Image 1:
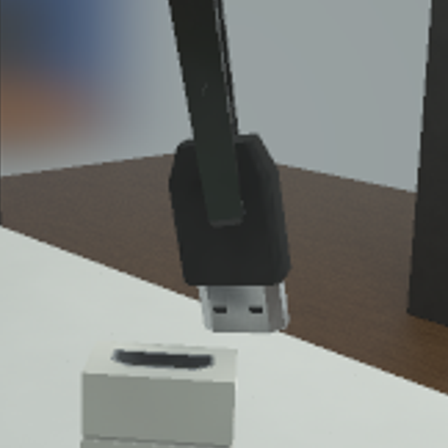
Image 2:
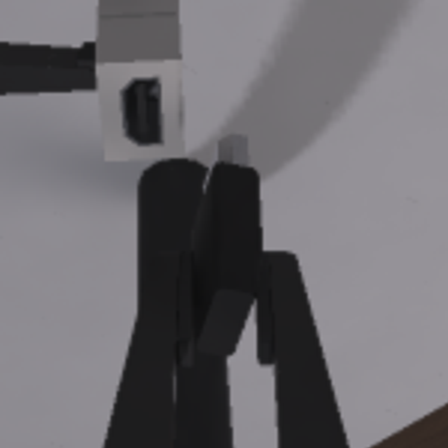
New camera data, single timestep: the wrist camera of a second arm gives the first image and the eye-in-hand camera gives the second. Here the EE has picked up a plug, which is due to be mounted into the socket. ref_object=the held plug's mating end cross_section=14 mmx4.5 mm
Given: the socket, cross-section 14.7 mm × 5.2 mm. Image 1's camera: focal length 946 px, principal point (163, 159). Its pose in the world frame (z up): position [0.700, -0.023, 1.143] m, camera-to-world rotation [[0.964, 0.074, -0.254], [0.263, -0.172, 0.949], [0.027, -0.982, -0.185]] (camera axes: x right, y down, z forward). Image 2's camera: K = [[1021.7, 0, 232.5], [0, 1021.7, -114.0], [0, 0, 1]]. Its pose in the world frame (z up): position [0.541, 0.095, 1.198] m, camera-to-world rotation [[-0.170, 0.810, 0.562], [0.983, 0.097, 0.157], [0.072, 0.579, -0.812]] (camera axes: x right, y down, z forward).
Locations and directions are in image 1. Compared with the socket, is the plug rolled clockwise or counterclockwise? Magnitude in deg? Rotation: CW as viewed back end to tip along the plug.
Clockwise, 15°
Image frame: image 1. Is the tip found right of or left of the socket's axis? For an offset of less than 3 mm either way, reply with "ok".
Right
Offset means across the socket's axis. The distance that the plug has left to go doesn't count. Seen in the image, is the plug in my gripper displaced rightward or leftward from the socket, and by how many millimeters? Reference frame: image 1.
Rightward, 13.0 mm
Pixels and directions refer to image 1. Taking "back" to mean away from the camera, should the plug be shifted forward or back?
forward
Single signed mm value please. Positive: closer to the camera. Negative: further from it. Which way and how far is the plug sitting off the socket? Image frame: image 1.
-12.5
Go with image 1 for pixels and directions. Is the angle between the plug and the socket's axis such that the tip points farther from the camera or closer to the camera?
Farther
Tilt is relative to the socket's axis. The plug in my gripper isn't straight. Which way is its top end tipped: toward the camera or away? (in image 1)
Toward the camera.
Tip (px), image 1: (245, 328)
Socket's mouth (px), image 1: (162, 360)
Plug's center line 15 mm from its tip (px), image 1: (232, 243)
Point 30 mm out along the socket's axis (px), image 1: (167, 170)
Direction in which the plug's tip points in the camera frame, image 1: [0.15, 0.96, 0.22]
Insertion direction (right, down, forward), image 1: [-0.03, 0.98, 0.18]
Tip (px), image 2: (223, 165)
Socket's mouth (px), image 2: (141, 112)
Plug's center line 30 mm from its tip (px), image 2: (225, 309)
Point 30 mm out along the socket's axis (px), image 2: (142, 279)
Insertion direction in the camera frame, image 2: [-0.08, -0.58, 0.81]
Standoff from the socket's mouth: 1.2 mm
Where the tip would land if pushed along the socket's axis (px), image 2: (223, 159)
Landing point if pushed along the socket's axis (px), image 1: (244, 334)
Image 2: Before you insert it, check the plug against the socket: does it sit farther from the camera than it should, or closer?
Farther
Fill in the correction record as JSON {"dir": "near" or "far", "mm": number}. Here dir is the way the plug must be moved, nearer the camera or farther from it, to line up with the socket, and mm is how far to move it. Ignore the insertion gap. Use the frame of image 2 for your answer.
{"dir": "near", "mm": 12.6}
